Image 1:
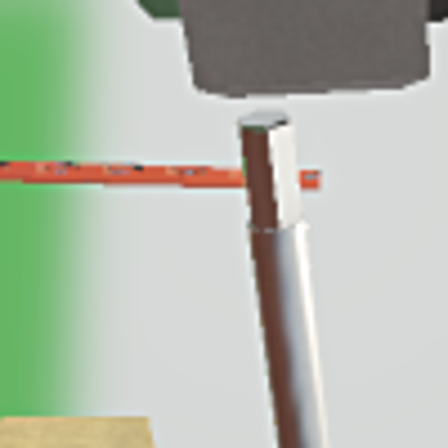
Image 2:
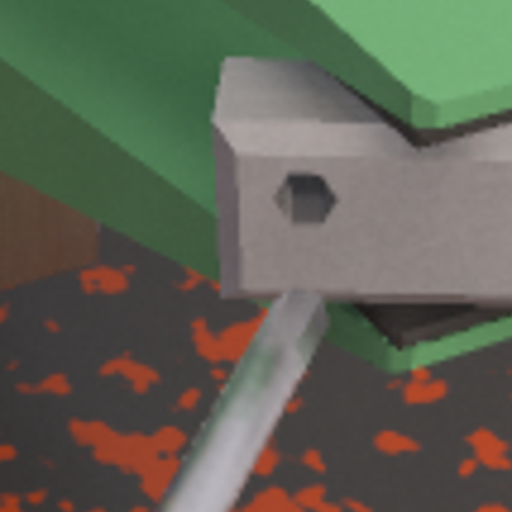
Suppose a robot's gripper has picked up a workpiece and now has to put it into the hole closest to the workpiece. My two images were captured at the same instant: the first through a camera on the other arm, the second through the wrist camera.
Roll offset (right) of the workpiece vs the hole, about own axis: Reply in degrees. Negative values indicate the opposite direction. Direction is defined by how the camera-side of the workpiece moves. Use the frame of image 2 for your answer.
16

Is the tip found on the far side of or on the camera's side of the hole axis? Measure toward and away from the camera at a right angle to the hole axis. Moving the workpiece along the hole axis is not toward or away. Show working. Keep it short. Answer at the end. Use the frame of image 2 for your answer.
Image 2: tip at (302, 310), hole at (305, 199)
Image 1: tip at (263, 117), hole at (350, 54)
Let g be the gap along the axis, d the offset away from image 2's camera, and s the offset to the right in image 2
s ≈ 0.8 mm
In image 2 it looks 10.0 mm out along the axis: 0.45 g + 0.89 d = 10.0
In image 1 it looks 4.9 mm out along the axis: 0.87 g + 0.02 d - 0.49 s = 4.9
Solving: g = 5.9 mm, d = 8.3 mm
Answer: Far side

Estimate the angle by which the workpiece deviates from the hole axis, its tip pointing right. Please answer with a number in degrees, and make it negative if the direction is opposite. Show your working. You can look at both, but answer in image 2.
Tip at (302, 310)
30 mm back along its center line: (207, 483)
If it were straight, that would be at (283, 494)
The difference has a component of 77.3 px left
At about 12.39 px/mm, that's 77.3 / 12.39 = 6.2 mm
Its back end leans asin(6.2 / 30) = 12° that way, so its tip points right
Answer: 12

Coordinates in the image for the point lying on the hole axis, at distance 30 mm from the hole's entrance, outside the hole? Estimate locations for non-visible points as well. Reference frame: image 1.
(373, 314)

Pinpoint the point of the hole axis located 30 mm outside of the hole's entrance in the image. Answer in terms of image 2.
(286, 369)

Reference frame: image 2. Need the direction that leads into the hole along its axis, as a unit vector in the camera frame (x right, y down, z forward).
[0.00, -0.64, 0.77]

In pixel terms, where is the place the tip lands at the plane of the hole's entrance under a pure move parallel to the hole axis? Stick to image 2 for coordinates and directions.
(306, 279)

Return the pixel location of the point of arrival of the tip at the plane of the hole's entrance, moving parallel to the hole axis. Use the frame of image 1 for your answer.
(254, 60)
